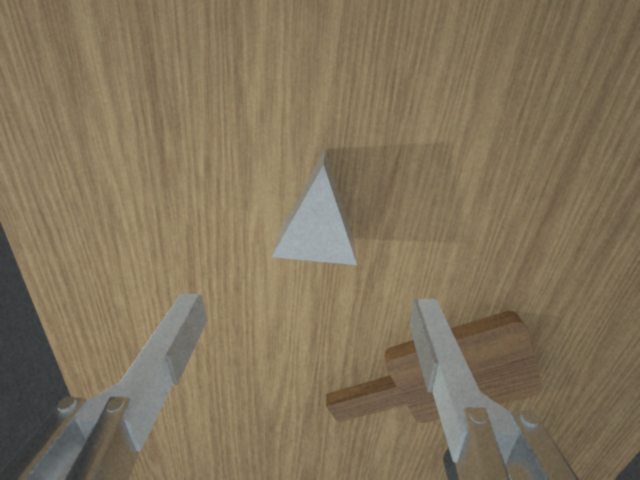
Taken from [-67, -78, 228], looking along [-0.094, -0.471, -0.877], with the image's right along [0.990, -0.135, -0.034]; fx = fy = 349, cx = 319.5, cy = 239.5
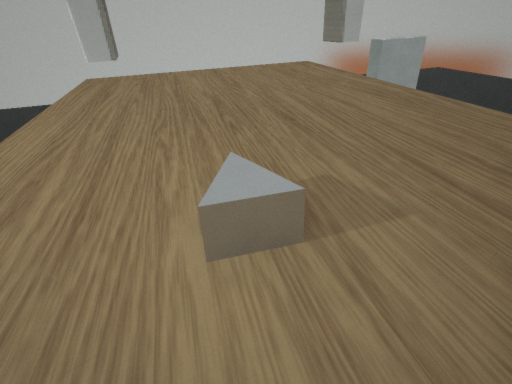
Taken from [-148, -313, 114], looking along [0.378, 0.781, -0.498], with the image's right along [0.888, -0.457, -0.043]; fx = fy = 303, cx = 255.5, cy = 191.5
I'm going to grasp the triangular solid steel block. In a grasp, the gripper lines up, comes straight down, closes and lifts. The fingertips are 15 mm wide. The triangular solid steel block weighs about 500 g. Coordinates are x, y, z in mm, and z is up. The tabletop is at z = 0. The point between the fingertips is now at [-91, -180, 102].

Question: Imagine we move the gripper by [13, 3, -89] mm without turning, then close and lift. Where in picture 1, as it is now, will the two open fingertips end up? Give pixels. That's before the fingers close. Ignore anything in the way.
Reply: [263, 217] and [404, 219]

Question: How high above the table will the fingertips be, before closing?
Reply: 13 mm

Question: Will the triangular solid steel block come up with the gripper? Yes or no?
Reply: Yes

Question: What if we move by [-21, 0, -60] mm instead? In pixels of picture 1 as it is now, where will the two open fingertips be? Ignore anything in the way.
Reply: [203, 247] and [357, 250]

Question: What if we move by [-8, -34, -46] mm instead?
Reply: [232, 303] and [384, 306]

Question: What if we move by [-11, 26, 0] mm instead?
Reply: [163, 262] and [384, 266]

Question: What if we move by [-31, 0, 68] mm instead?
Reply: [33, 461] and [348, 472]
